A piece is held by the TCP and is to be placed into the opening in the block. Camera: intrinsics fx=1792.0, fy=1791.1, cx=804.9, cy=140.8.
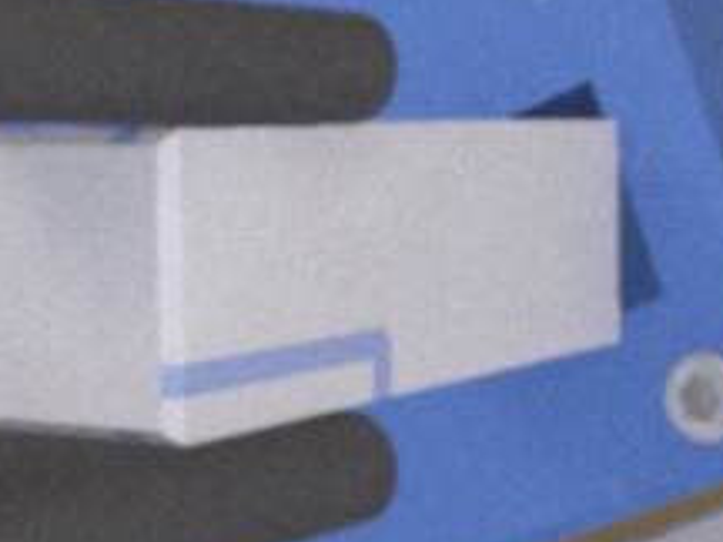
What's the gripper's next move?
Turn the piece 21.5° anticlockwise, as seen from its rear end. Then guide it straight in.

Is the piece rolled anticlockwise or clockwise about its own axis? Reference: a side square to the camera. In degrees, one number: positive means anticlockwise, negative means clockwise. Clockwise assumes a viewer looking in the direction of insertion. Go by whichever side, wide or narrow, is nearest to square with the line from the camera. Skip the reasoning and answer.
-6.8
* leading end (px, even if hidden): (530, 228)
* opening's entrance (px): (536, 226)
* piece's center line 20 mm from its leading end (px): (336, 250)
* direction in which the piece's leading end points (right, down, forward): [0.41, -0.02, 0.91]
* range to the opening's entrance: 12.3 cm

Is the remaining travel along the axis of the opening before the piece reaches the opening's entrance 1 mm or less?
yes
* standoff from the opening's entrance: 0 mm
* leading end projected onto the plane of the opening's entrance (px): (532, 227)
